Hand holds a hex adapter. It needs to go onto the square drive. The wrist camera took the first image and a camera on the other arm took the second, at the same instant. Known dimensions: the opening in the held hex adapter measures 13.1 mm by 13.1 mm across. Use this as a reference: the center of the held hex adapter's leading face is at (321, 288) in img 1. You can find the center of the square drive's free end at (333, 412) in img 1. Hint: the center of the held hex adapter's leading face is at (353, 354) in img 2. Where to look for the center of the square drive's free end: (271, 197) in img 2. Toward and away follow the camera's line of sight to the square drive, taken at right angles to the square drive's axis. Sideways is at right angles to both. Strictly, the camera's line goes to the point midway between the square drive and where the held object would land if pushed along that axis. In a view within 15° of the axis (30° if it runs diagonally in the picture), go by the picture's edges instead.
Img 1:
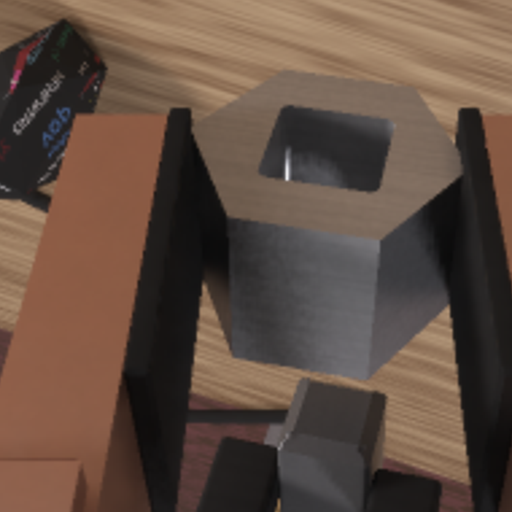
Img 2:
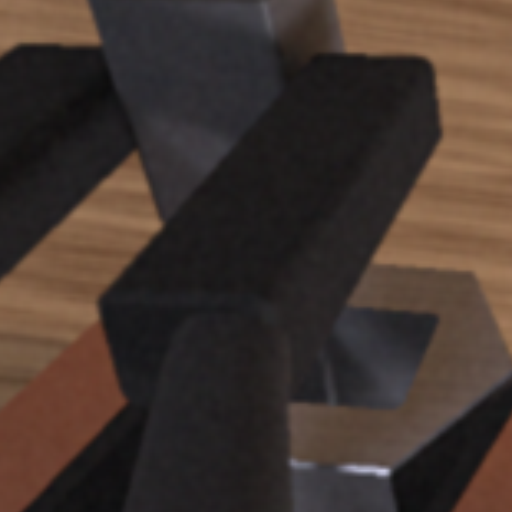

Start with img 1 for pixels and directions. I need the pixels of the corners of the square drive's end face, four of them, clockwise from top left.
(305, 375), (379, 389), (363, 451), (285, 435)
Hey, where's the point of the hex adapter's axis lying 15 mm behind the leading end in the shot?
(325, 195)
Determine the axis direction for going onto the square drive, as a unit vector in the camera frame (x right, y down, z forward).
[0.00, 0.73, 0.68]
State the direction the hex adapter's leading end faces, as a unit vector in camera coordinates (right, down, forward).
[-0.04, 0.73, 0.68]
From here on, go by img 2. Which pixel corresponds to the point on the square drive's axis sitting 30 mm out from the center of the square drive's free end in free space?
(337, 446)
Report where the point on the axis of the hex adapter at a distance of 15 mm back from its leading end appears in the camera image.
(374, 461)
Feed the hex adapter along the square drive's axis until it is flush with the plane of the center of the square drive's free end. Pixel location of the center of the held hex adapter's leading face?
(311, 178)
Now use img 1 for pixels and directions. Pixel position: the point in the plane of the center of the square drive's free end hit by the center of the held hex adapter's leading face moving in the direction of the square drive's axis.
(321, 392)
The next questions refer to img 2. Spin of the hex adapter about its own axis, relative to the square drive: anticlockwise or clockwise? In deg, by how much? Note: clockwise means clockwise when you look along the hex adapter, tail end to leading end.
3° anticlockwise
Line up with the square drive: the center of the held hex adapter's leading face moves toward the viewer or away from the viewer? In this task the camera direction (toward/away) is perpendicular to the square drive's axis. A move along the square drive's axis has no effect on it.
Toward
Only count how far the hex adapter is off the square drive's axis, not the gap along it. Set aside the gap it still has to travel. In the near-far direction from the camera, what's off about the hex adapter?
It's too far from the camera.
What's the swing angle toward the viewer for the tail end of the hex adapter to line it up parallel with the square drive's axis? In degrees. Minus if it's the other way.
2
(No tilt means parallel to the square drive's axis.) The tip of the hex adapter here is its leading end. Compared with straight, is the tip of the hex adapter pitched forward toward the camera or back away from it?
The tip is pitched forward toward the camera.
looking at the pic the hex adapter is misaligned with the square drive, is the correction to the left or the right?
to the left
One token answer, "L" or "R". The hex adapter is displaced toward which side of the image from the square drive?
R
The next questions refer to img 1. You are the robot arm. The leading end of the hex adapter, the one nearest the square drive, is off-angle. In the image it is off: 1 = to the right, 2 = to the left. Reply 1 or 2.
2
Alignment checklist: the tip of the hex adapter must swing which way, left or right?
right
